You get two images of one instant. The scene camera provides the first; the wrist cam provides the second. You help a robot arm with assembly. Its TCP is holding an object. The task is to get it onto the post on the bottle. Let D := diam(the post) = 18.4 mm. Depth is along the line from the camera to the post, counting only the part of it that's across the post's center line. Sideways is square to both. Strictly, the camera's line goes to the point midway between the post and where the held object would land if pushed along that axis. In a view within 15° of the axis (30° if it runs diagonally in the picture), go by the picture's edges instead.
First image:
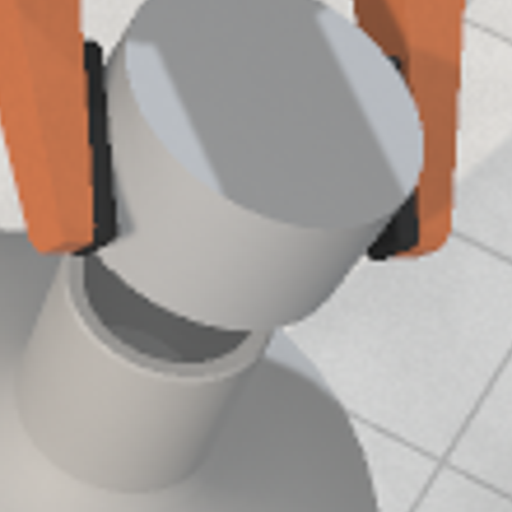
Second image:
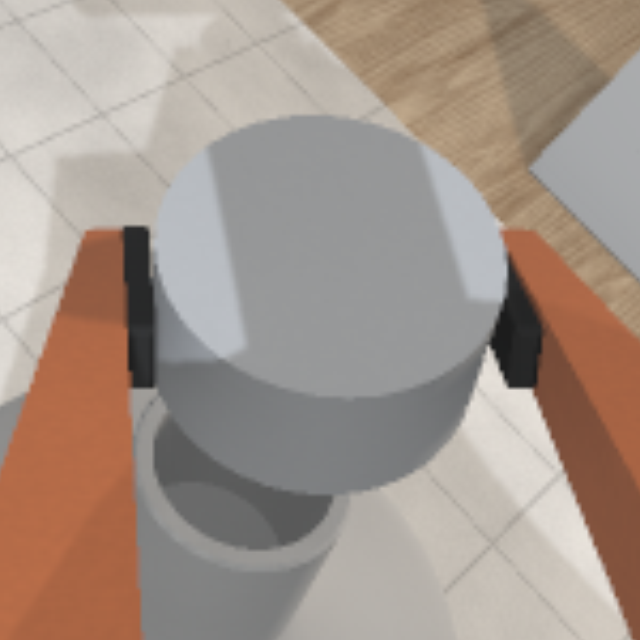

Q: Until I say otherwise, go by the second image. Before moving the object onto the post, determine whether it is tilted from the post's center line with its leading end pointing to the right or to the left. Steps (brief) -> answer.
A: Leading end at [310, 350]
10 mm back along its center line: [324, 272]
If it were straight, that would be at [346, 272]
The difference has a component of 19.9 px to the left
At about 14.36 px/mm, that's 19.9 / 14.36 = 1.4 mm
Its back end leans asin(1.4 / 10) = 8° that way, so its leading end points to the right
Answer: Right
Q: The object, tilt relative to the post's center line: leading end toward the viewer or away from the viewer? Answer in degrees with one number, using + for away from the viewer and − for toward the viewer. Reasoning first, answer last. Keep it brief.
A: Leading end at [310, 350]
10 mm back along its center line: [324, 272]
If it were straight, that would be at [346, 272]
The difference has a component of 8.1 px toward the viewer
At about 10.75 px/mm, that's 8.1 / 10.75 = 0.8 mm
Its back end leans asin(0.8 / 10) = 5° that way, so its leading end points away from the viewer
Answer: 5
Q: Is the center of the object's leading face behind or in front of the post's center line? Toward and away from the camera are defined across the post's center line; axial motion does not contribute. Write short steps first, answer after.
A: The second image: leading end at [310, 350], post at [244, 463]
The first image: leading end at [203, 204], post at [171, 286]
Let g be the gap along the axis, d the offset away from the second image's camera, and s the offset to the right in the second image
s ≈ 1.0 mm
In the second image it looks 9.7 mm out along the axis: 0.55 g + 0.84 d - 0.01 s = 9.7
In the first image it looks 6.8 mm out along the axis: 0.63 g - 0.76 d - 0.15 s = 6.8
Solving: g = 14.0 mm, d = 2.4 mm
Answer: Behind
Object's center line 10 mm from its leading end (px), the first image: [259, 123]
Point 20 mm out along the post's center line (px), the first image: [242, 136]
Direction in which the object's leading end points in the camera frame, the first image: [-0.35, 0.52, 0.78]
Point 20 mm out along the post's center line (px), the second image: [308, 322]
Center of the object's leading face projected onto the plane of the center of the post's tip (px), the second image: [266, 445]
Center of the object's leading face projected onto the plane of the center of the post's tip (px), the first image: [156, 306]
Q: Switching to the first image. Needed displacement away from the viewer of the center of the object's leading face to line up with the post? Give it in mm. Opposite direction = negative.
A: 2.6
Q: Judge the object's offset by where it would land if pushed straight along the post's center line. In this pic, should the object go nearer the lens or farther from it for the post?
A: Farther
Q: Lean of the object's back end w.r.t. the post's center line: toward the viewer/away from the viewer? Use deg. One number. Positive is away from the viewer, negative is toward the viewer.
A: 6
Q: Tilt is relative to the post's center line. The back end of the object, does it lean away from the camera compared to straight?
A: Yes
